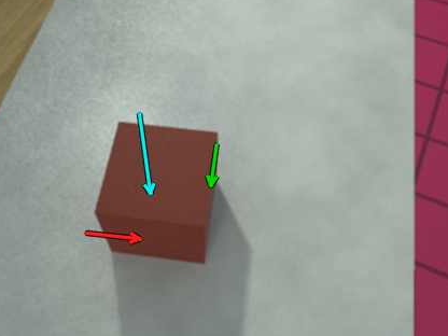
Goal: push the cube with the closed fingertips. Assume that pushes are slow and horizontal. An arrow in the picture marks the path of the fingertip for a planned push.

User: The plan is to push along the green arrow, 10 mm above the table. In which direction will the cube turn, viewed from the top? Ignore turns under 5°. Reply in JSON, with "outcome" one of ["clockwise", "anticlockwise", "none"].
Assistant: {"outcome": "clockwise"}
